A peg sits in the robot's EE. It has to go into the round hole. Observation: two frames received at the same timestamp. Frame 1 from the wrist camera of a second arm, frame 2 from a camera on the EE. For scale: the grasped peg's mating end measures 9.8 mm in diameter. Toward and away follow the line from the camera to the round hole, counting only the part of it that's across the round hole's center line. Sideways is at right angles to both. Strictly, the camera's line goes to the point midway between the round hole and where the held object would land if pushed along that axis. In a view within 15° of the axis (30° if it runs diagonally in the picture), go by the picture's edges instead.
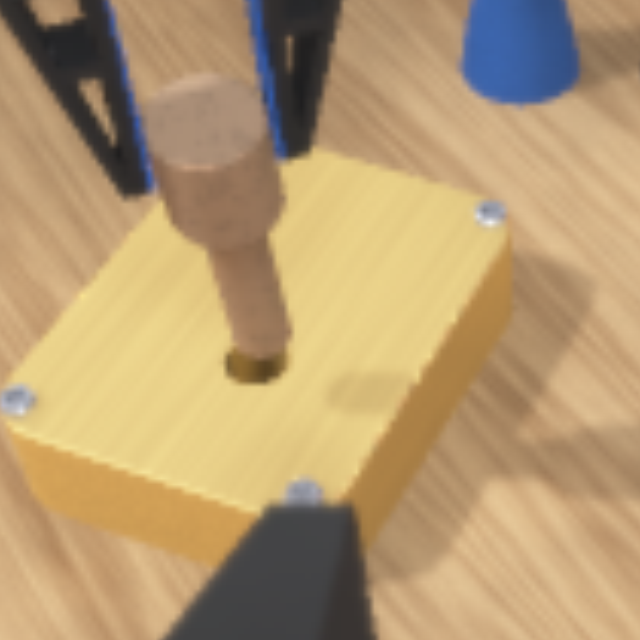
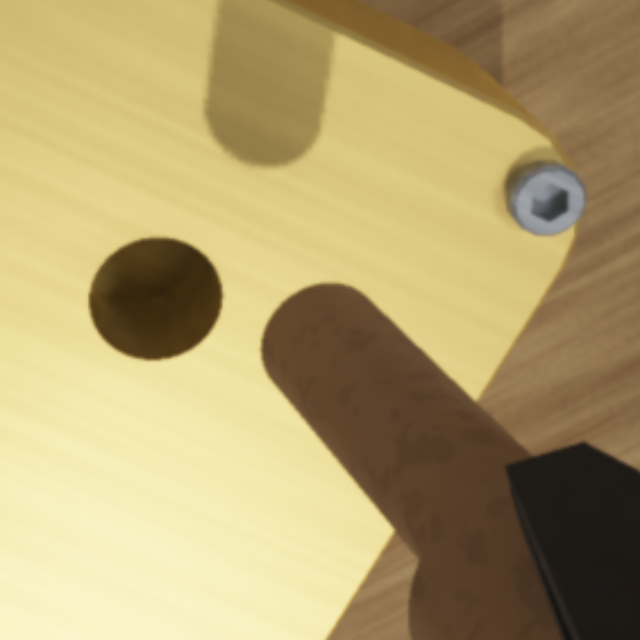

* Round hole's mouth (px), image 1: (257, 361)
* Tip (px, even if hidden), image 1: (263, 338)
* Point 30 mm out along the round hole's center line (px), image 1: (229, 232)
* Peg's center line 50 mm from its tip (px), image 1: (207, 135)
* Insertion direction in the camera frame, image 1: [-0.04, 0.59, 0.80]
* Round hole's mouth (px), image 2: (155, 299)
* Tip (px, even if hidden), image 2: (313, 333)
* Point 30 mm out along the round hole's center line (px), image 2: (213, 471)
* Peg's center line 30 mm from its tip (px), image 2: (502, 537)
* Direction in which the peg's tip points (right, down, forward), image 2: [-0.18, -0.31, 0.93]
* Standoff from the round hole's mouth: 15.5 mm
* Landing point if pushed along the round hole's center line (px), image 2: (274, 256)
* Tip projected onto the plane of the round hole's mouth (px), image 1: (276, 401)

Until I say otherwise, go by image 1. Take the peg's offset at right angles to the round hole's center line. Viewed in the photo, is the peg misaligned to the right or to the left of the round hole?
Right

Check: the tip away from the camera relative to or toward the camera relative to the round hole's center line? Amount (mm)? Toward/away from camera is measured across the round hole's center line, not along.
Toward, 10.6 mm

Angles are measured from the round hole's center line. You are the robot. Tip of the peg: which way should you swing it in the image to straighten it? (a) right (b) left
b

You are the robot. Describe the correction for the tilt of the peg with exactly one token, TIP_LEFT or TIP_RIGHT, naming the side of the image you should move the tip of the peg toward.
TIP_LEFT

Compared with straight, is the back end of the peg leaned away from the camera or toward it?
Toward the camera

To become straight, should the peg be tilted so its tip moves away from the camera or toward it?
It should be tilted so its tip moves toward the camera.

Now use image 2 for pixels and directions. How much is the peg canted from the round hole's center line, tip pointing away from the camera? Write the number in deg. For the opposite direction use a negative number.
-4

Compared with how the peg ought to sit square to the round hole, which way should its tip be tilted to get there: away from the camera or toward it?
Away from the camera
